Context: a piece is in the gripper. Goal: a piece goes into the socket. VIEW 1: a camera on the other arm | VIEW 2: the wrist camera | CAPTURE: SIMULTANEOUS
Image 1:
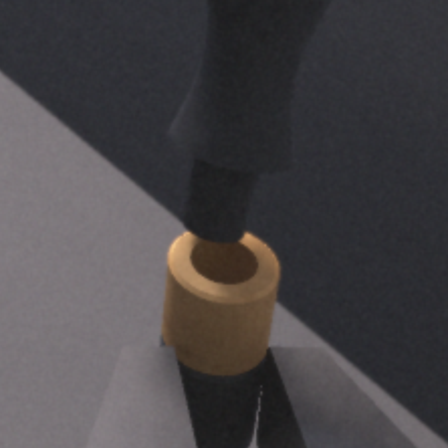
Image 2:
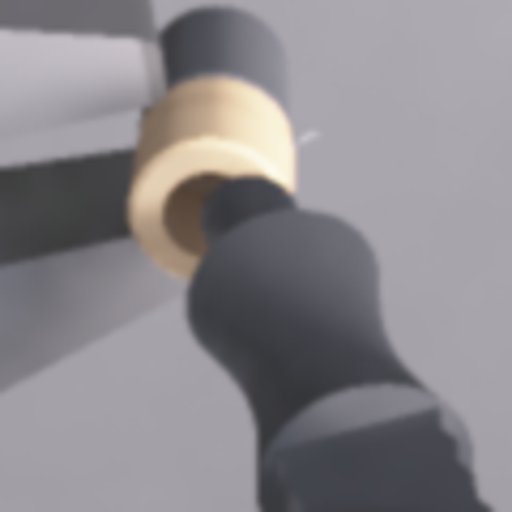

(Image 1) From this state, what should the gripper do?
Swing the piece's rear end 5° to the left and 15° nearer to the camera, pivoting on its tip. Move the piece 0.0015 m to the right and 0.0022 m nearer to the camera. Then guide it straight in.
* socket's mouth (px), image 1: (223, 260)
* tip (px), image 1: (212, 228)
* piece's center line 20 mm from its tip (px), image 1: (256, 35)
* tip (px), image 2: (246, 212)
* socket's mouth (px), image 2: (210, 215)
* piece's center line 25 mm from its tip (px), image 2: (362, 469)
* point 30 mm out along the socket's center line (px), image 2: (199, 483)
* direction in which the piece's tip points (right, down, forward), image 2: [-0.14, -0.42, 0.90]
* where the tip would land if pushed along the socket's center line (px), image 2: (246, 198)
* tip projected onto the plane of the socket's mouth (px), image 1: (210, 242)

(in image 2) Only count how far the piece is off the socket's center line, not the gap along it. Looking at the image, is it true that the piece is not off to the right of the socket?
No

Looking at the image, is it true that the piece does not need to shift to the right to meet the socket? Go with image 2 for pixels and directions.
Yes
